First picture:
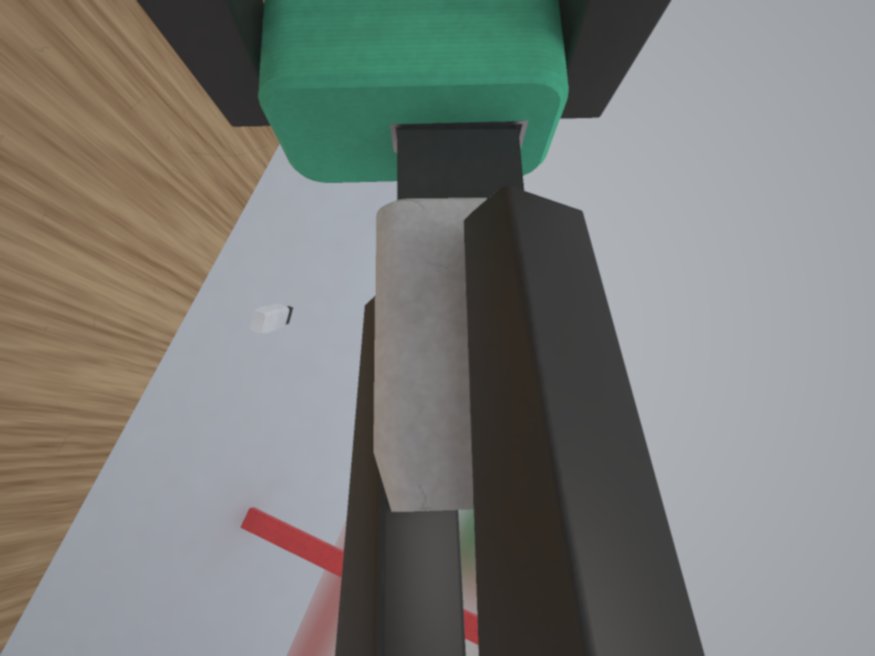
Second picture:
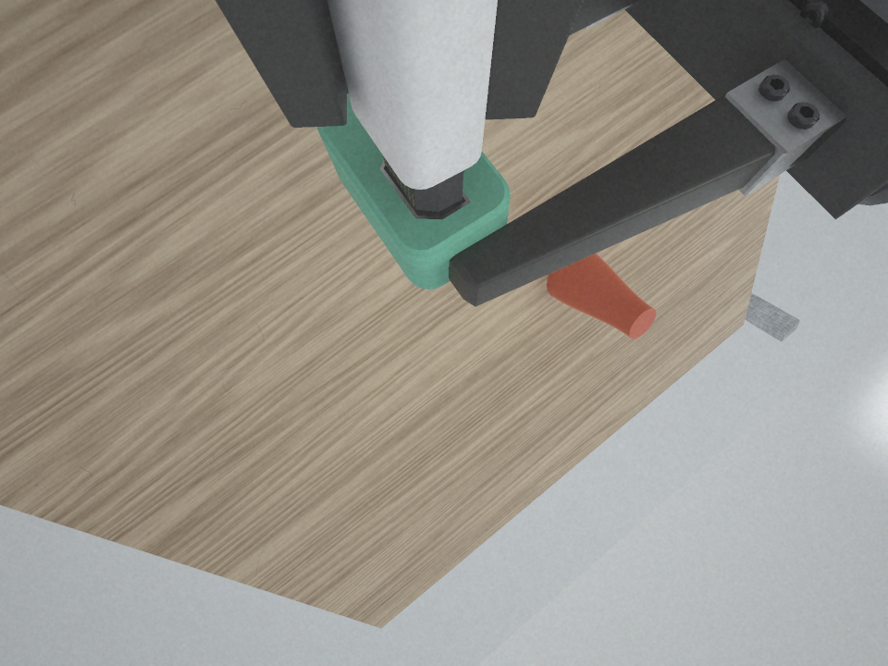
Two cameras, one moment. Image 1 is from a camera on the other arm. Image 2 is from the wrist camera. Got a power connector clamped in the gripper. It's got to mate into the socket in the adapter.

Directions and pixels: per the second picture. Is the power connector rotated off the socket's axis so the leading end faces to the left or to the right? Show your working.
Leading end at x=419, y=177
30 mm back along its center line: x=408, y=28
If it were straight, that would be at x=393, y=36
The difference has a component of 16.6 px to the right
At about 8.2 px/mm, that's 16.6 / 8.2 = 2.0 mm
Its back end leans asin(2.0 / 30) = 4° that way, so its leading end points to the left
Final answer: left

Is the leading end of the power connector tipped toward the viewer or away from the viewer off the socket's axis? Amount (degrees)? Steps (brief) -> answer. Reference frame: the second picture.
If it were straight, the power connector would be seen about 34° from end-on
It's seen about 36° from end-on
Its back end leans 36 - 34 = 2° away from the viewer, so its leading end points toward the viewer
Final answer: 2 degrees toward

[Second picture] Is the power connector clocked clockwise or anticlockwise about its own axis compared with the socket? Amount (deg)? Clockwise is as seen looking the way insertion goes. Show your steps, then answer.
Across its leading end, its midline runs from x=400, y=187 to x=438, y=167
Matched to the socket, that would run from x=400, y=187 to x=438, y=166
So it's rolled about 1° clockwise
Final answer: 1 degree clockwise
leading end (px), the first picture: x=456, y=147
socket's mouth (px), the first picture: x=457, y=144
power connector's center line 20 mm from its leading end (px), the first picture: x=462, y=281
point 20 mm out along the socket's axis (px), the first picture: x=464, y=281
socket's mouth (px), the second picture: x=420, y=179
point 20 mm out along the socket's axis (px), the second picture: x=405, y=99
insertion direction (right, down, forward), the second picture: [0.05, 0.27, 0.96]
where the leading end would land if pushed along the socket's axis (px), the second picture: x=419, y=178
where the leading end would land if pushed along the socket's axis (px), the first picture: x=456, y=144
